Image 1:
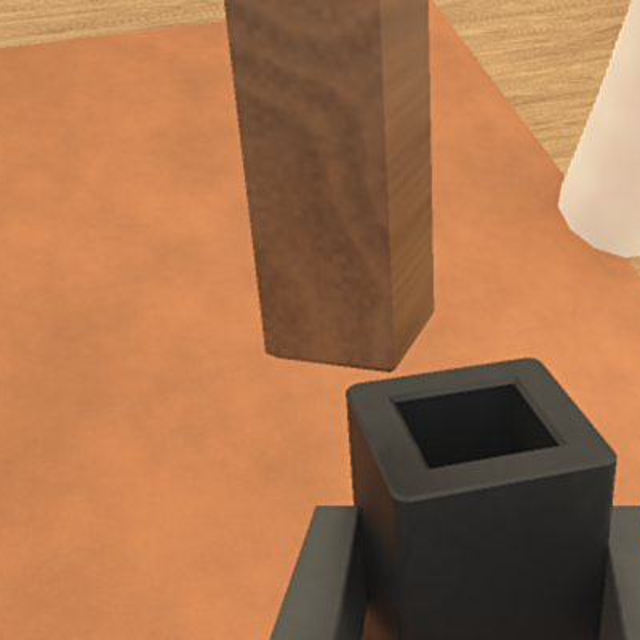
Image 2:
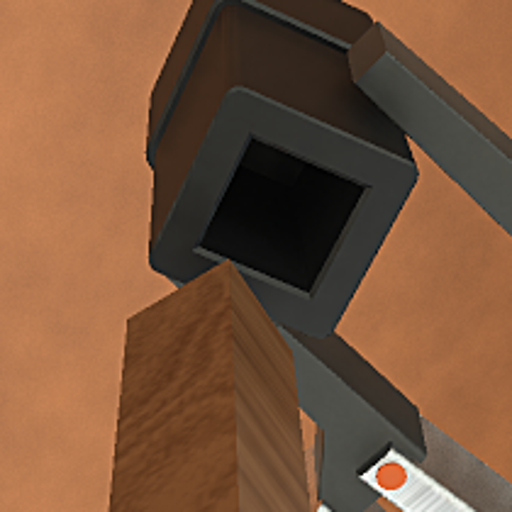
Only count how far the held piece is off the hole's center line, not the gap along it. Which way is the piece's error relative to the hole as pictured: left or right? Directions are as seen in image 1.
Left
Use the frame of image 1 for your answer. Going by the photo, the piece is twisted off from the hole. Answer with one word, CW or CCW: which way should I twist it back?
CCW
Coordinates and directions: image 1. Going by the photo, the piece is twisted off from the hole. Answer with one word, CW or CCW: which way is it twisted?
CW
